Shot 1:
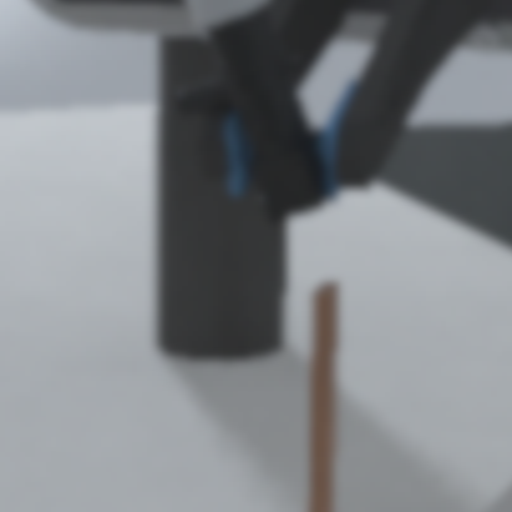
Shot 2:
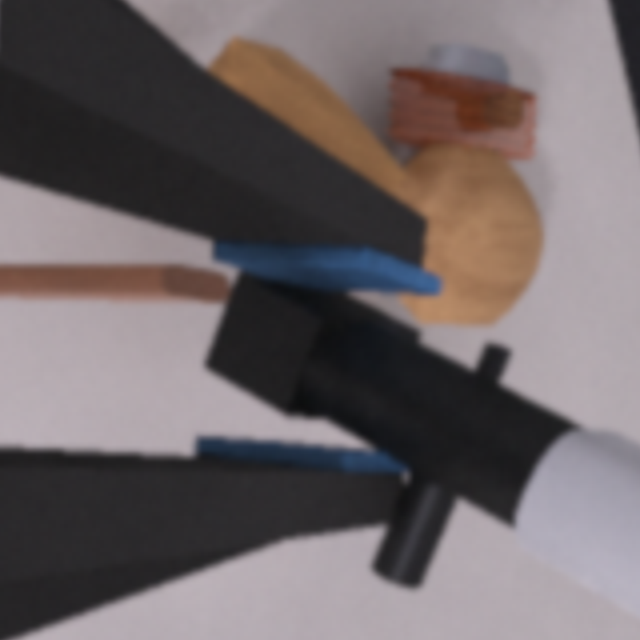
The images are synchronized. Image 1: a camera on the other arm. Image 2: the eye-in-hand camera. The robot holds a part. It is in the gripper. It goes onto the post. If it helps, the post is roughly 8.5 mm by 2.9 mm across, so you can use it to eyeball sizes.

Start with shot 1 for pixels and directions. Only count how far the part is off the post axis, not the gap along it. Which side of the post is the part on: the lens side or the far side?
the far side
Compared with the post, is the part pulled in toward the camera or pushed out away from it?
Pushed out
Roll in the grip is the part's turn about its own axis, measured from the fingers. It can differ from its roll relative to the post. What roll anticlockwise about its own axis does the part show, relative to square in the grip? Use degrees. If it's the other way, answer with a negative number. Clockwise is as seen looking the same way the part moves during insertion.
1
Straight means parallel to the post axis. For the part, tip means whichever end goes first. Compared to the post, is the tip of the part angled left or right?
Right.
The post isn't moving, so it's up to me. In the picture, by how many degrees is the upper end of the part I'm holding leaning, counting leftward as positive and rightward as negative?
22°
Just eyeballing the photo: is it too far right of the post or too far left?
It's too far left.
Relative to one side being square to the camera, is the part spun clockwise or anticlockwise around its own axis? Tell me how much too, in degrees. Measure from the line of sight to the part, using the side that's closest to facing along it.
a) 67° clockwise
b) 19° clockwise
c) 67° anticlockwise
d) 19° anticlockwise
b
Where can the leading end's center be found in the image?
(307, 203)
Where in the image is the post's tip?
(326, 287)
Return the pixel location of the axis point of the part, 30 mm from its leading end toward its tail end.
(238, 21)
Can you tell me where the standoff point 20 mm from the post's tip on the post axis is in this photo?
(329, 159)
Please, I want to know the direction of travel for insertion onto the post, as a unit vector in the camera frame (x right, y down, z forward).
[-0.06, 0.91, 0.40]
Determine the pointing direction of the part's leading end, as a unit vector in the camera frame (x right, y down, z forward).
[0.31, 0.85, 0.43]
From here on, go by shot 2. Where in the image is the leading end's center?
(272, 326)
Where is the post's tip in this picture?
(196, 283)
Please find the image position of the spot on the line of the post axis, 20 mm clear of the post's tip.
(361, 285)
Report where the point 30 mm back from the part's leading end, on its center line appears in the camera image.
(554, 480)
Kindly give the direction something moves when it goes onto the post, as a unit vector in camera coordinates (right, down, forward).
[-0.76, -0.11, 0.65]
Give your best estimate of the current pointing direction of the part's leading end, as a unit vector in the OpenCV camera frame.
[-0.74, -0.45, 0.50]
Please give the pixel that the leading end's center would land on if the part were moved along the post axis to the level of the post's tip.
(174, 322)
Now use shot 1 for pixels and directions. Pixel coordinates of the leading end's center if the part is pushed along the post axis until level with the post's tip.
(305, 282)
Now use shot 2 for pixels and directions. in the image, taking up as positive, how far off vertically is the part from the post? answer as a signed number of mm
-4 mm
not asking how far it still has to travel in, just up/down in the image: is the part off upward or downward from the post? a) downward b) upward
a
